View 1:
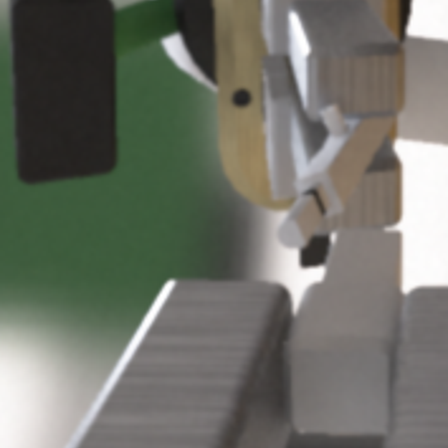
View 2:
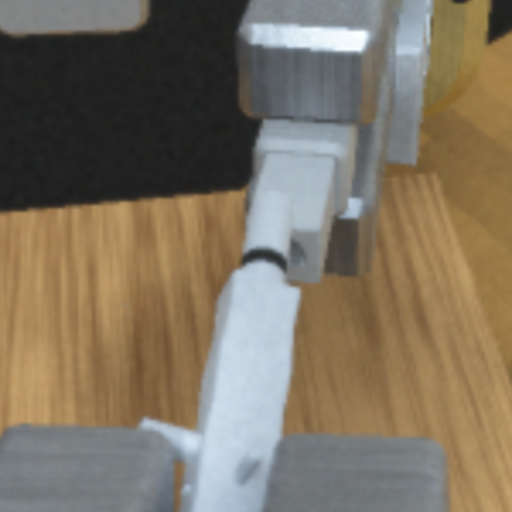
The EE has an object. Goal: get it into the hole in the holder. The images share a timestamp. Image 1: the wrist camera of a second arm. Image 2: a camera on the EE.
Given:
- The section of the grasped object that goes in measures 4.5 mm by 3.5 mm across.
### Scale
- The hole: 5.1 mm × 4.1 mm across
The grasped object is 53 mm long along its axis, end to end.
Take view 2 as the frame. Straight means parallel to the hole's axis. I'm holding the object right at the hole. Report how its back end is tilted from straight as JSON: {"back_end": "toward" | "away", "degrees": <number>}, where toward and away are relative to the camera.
{"back_end": "away", "degrees": 5}
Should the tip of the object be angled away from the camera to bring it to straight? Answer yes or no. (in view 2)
yes
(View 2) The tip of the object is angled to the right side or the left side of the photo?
It is angled to the left side.
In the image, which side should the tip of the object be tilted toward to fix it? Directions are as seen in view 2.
Right
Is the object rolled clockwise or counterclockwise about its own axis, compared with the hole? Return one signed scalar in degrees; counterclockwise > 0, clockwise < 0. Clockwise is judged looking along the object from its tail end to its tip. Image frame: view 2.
-23
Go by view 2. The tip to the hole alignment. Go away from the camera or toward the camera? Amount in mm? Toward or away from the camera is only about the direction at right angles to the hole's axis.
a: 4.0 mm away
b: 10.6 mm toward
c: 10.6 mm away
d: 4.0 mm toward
c
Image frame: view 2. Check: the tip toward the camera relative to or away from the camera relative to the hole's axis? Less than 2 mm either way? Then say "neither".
toward
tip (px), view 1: (292,235)
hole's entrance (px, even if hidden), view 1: (370,257)
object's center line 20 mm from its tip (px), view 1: (333,174)
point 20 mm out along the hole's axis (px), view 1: (386,183)
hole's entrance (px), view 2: (283,255)
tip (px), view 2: (273,205)
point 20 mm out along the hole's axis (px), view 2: (249,394)
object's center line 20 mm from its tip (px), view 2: (248,366)
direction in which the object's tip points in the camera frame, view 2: [0.01, -0.59, 0.81]
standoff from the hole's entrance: 4.8 mm
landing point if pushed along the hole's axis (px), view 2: (280,177)
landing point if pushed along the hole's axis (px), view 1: (284,254)
